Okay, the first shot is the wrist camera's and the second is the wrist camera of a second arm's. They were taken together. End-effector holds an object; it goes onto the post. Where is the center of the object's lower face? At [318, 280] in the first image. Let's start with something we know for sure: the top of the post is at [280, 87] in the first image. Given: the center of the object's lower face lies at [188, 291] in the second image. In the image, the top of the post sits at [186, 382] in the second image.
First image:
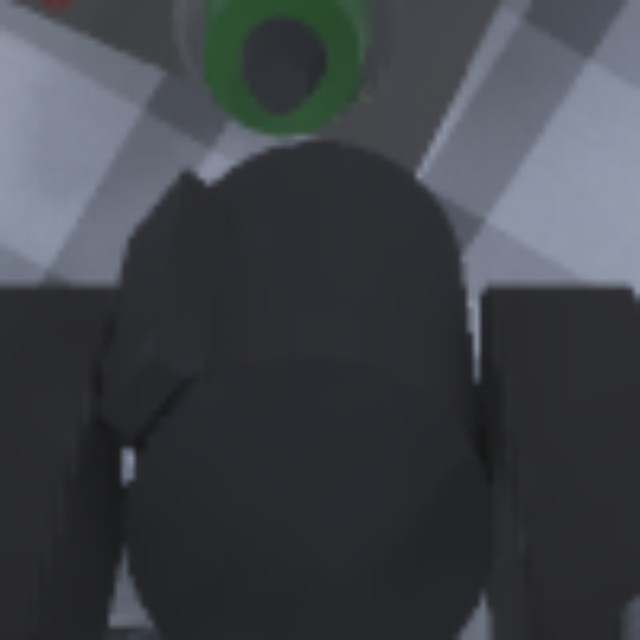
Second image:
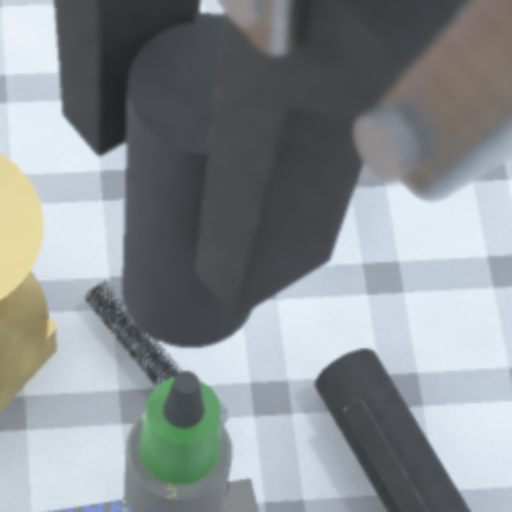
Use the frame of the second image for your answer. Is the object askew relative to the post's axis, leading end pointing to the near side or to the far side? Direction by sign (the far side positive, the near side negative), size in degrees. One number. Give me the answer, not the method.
0
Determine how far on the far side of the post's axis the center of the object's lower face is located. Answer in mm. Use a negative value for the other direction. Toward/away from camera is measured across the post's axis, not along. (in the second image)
-4.0
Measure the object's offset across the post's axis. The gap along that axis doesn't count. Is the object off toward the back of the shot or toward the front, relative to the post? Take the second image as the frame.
Toward the front
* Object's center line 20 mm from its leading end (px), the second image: [200, 177]
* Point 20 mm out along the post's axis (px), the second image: [196, 294]
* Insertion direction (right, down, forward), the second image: [-0.03, 0.39, 0.92]
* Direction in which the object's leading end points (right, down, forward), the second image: [-0.03, 0.39, 0.92]
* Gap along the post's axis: 27.0 mm
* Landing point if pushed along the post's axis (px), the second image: [176, 410]
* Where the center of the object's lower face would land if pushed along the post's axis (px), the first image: [323, 144]
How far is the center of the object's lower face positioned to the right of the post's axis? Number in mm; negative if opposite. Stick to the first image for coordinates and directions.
2.4
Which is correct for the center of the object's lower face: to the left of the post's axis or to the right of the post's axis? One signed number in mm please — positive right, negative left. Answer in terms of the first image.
2.4
